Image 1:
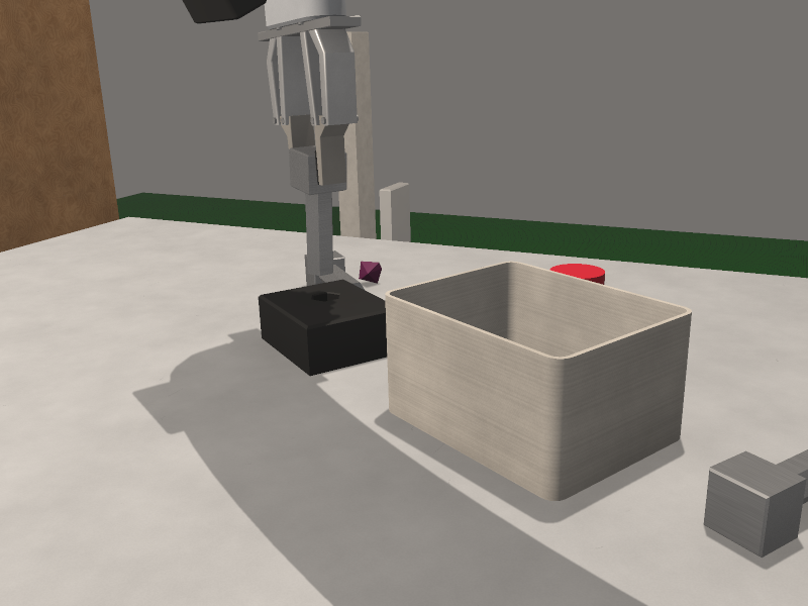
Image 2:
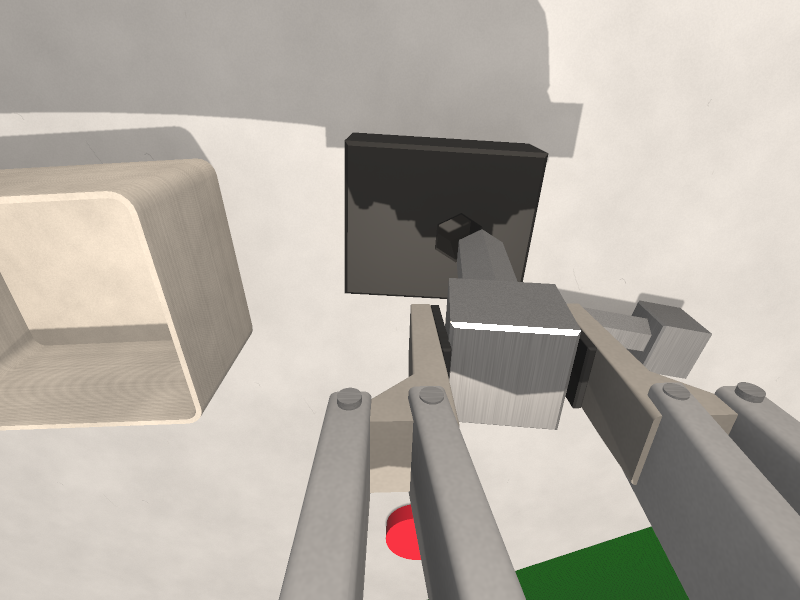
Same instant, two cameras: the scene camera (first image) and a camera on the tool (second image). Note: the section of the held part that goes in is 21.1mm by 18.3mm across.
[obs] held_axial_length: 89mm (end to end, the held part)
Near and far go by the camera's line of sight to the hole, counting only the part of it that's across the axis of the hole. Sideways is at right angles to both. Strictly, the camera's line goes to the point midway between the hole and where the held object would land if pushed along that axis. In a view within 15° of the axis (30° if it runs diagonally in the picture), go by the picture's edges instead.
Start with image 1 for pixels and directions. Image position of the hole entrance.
(325, 296)
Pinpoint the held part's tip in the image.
(320, 271)
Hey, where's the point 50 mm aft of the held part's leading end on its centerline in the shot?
(318, 204)
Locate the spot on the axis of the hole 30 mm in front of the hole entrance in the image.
(323, 256)
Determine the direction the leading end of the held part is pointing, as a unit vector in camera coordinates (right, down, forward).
[-0.02, 0.93, 0.38]
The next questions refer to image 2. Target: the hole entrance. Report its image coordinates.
(458, 238)
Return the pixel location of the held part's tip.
(479, 253)
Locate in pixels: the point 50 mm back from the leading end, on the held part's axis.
(491, 306)
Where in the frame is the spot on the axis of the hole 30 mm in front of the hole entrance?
(466, 262)
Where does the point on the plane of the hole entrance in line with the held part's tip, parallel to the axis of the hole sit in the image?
(473, 239)
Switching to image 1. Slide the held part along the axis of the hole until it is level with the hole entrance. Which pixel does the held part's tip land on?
(322, 294)
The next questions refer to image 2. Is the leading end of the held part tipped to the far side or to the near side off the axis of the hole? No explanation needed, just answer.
Far side
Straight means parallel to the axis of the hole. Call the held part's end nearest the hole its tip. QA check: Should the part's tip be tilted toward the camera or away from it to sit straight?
The tip should be tilted 2° toward the camera.
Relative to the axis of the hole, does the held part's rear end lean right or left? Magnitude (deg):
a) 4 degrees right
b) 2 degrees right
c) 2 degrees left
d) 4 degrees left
d
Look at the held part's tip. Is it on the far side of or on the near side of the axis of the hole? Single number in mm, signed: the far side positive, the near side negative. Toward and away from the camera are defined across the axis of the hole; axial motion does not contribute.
3.4
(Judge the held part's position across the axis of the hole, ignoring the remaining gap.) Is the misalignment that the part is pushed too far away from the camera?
Yes
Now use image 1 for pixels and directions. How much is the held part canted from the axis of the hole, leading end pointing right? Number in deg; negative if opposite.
-2
